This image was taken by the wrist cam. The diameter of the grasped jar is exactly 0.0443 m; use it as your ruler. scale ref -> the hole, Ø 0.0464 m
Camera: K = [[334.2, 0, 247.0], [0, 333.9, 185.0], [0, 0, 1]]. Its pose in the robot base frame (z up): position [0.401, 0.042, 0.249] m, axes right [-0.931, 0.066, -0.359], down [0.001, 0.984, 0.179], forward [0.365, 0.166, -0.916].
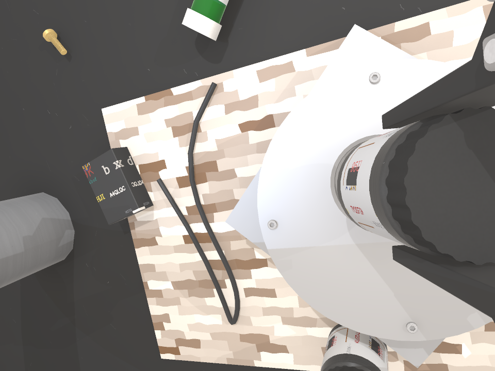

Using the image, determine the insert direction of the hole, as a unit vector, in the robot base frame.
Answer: [0.08, 0.11, -0.99]

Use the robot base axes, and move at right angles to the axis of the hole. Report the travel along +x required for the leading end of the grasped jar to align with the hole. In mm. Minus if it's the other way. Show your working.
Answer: Move right ≈ 0.0 mm, along [-1.00, 0.04, -0.08]
Move down in the image ≈ 0.0 mm, along [0.03, 0.99, 0.12]
x: 0.0 × -1.0 + 0.0 × 0.03 = 0.0 mm
=> 0.0

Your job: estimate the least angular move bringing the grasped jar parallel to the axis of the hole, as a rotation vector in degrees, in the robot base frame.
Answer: [-4, 17, 2]

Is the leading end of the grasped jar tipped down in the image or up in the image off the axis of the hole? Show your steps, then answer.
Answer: Leading end at (384, 185)
50 mm back along its center line: (450, 185)
If it were straight, that would be at (400, 196)
The difference has a component of 11.0 px up in the image
At about 3.21 px/mm, that's 11.0 / 3.21 = 3.4 mm
Its back end leans asin(3.4 / 50) = 4° that way, so its leading end points down in the image
=> down

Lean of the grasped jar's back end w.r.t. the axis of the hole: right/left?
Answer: right
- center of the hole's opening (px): (379, 182)
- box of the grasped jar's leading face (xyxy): [340, 141, 428, 229]
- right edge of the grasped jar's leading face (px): (428, 186)
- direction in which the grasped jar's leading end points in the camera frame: [0.00, 0.00, 1.00]

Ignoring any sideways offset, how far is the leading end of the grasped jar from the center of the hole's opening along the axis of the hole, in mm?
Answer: Hard to tell when looking along the axis: roughly 9 to 28 mm. A side view would settle it.
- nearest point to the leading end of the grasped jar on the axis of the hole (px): (384, 185)
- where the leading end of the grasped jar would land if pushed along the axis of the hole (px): (379, 182)
